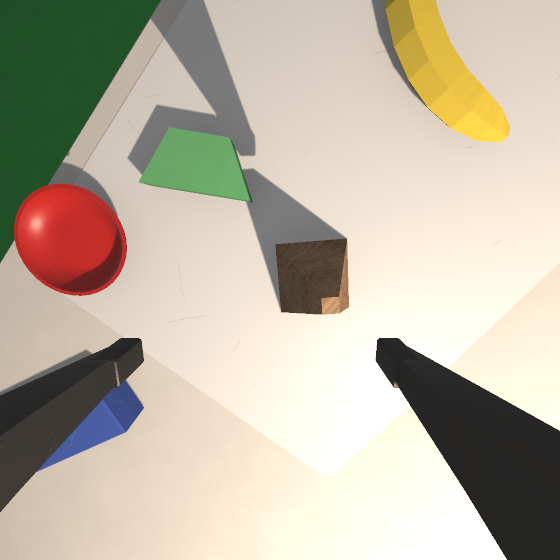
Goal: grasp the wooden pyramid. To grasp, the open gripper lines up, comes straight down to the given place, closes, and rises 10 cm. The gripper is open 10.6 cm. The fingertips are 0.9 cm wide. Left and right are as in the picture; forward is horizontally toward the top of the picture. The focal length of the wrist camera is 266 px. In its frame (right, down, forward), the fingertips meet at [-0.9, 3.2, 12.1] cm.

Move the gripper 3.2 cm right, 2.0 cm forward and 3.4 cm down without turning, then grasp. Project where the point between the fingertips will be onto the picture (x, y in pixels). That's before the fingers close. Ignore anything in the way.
[320, 289]

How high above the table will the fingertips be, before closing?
7.8 cm

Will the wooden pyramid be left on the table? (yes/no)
no

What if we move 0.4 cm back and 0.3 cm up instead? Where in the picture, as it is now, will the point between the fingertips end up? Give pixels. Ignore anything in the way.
[259, 360]

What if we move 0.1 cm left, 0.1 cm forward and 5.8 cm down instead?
[264, 307]

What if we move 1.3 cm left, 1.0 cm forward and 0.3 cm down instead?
[230, 327]

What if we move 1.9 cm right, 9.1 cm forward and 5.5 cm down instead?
[296, 162]
